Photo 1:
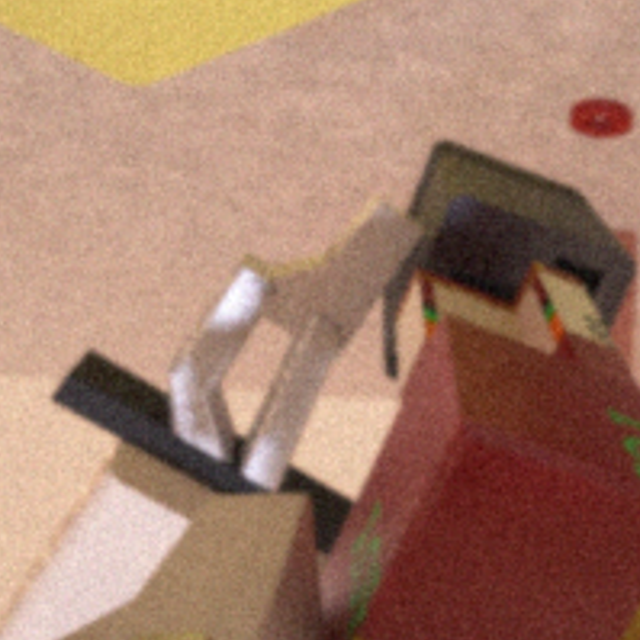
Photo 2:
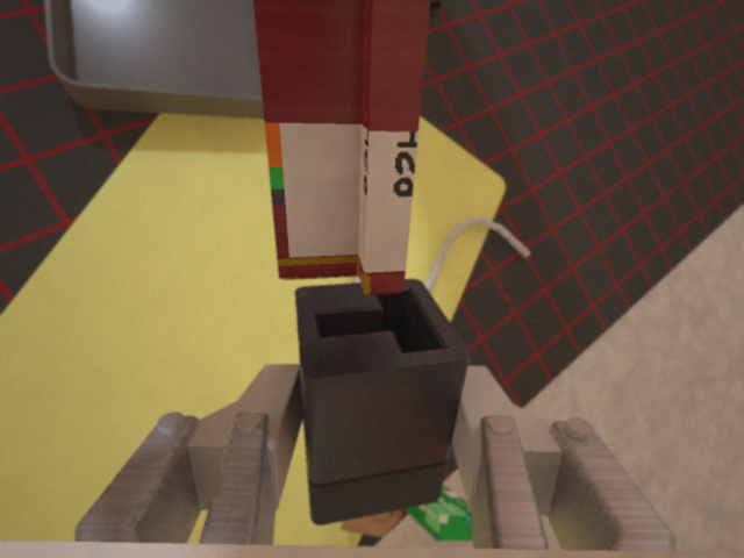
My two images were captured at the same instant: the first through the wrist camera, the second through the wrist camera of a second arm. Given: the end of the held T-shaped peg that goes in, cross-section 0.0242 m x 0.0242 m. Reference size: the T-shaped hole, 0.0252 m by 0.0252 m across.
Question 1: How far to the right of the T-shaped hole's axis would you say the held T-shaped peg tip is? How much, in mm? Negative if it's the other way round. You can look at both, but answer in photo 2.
-8.6

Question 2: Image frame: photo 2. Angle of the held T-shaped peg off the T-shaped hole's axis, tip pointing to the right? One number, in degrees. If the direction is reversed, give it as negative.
0
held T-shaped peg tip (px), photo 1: [476, 315]
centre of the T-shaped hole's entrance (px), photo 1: [510, 317]
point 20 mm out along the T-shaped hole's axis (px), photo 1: [527, 363]
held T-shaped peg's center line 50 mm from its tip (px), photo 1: [515, 469]
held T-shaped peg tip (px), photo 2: [336, 271]
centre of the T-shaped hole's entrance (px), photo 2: [373, 318]
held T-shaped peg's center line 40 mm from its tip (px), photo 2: [334, 60]
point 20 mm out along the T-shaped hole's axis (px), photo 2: [377, 239]
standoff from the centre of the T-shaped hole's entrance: 11.9 mm
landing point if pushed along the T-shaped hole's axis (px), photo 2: [336, 316]
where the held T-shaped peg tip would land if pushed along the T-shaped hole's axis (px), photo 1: [470, 291]
